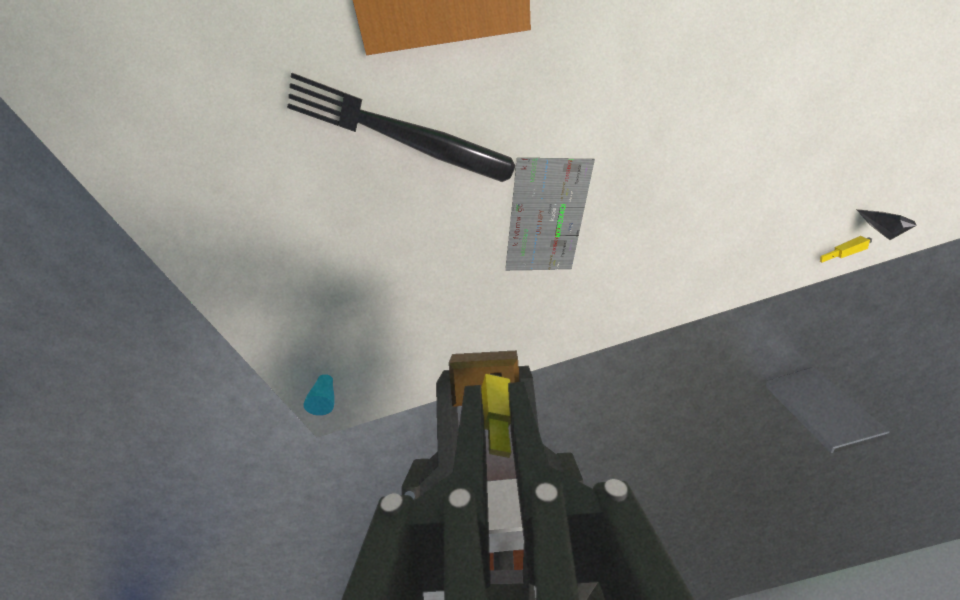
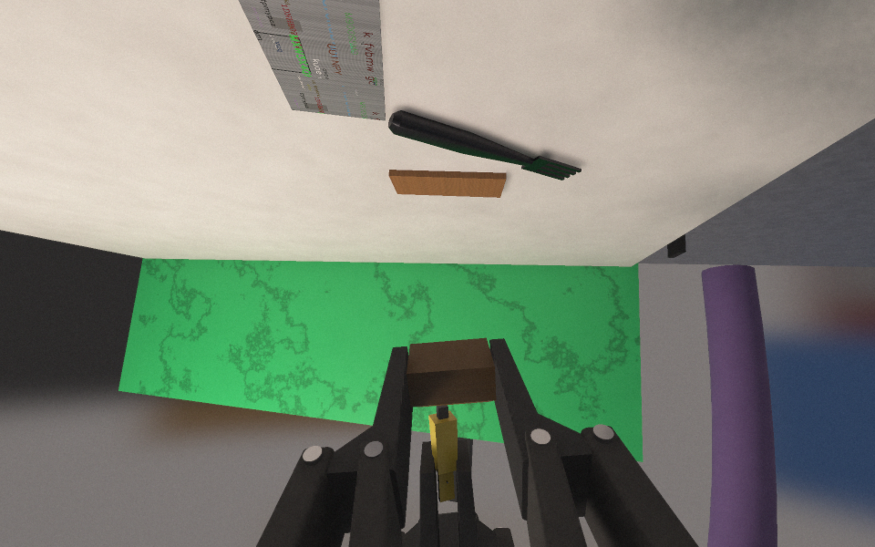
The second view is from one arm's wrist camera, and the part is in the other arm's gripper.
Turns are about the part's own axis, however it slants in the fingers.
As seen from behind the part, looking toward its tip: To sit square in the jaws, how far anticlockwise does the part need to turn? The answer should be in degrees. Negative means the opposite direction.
19

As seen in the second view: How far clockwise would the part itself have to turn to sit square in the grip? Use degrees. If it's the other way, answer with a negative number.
19

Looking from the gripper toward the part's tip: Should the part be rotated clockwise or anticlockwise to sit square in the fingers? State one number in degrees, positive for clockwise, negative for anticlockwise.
-19

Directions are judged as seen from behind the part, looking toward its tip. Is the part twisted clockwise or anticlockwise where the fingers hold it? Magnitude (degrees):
19° clockwise
